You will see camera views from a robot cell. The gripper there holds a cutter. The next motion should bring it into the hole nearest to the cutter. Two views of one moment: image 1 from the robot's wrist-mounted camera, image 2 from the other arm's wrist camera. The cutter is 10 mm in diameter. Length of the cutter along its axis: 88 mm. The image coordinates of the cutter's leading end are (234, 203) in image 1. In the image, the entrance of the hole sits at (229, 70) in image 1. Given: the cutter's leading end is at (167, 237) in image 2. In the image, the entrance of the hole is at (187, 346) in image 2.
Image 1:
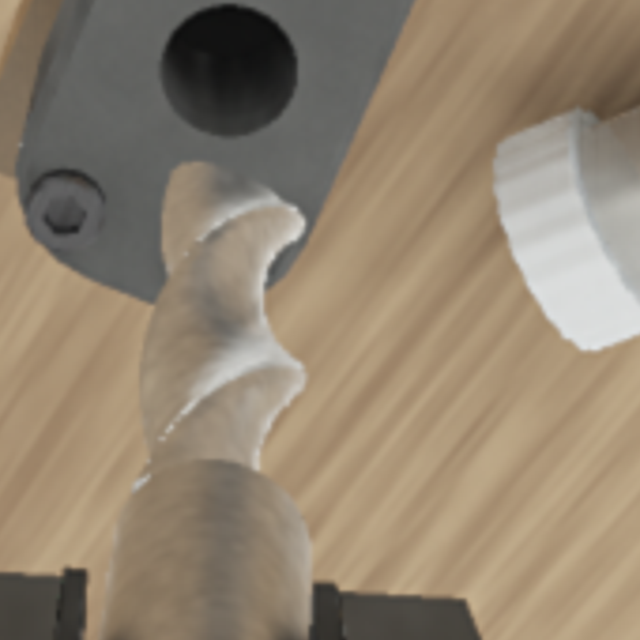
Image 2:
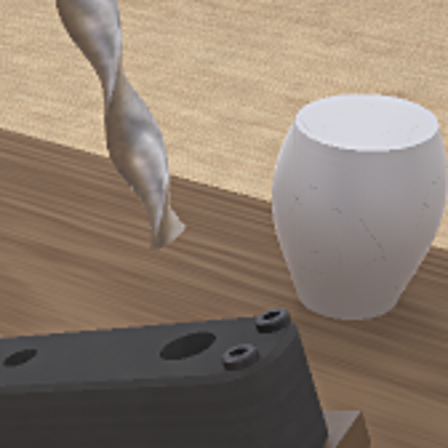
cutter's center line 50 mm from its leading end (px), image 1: (210, 558)
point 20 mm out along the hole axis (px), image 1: (232, 154)
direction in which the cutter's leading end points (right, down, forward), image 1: [0.07, -0.17, 0.98]
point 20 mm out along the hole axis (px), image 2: (154, 250)
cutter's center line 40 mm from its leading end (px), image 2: (93, 23)
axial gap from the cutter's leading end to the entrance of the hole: 21.6 mm
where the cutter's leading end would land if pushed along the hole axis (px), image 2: (203, 341)
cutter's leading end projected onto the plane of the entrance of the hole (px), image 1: (230, 107)

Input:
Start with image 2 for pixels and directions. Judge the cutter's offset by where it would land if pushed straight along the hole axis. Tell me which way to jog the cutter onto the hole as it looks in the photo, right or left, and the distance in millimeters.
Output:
Left, 3.0 millimeters

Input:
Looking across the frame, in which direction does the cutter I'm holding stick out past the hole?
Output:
To the right.

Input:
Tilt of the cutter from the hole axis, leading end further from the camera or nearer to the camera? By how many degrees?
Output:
further, 2°

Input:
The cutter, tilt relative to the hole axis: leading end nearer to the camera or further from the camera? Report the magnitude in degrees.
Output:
further, 2°
